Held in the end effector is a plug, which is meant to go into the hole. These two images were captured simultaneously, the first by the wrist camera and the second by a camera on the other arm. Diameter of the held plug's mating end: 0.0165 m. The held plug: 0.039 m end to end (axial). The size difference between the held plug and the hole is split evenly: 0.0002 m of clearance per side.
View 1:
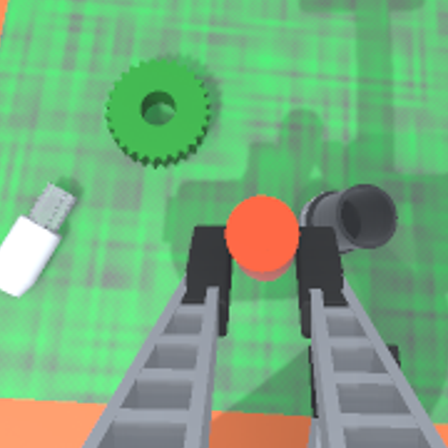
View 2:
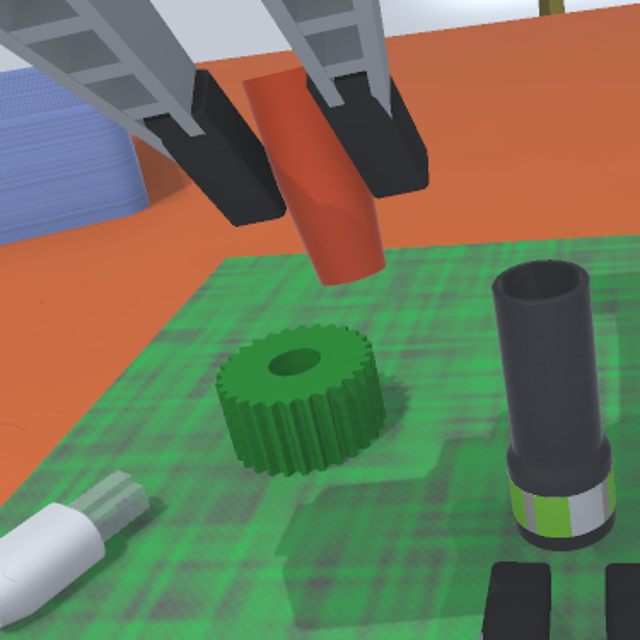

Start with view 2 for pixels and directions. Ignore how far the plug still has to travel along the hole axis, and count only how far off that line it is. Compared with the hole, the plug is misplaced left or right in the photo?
Left

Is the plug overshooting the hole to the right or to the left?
left

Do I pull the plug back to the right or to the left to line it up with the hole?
right

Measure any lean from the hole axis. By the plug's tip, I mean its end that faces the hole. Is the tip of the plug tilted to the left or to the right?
The tip is tilted to the right.

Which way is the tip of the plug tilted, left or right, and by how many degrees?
Right, 6 degrees

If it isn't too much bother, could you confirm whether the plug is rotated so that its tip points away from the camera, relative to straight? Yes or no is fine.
No

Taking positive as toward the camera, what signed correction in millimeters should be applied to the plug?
-7.1 mm
